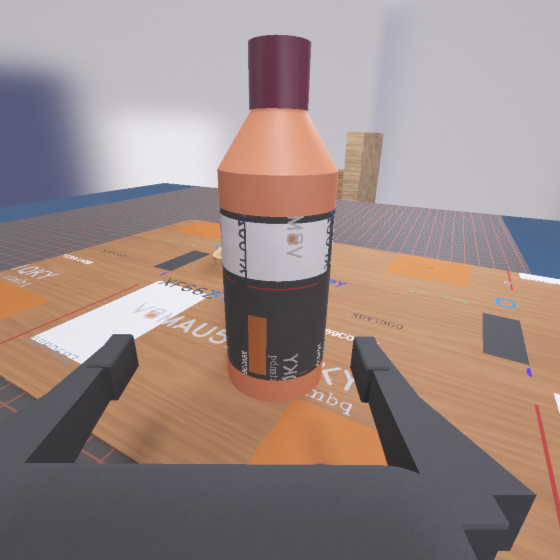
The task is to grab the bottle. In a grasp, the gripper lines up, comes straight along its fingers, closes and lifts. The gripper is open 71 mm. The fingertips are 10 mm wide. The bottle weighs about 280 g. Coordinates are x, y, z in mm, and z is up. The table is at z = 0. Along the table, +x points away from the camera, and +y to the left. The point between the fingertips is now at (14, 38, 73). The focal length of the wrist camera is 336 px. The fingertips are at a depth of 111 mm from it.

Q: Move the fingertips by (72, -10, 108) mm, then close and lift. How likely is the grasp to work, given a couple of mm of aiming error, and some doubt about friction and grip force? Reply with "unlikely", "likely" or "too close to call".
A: unlikely
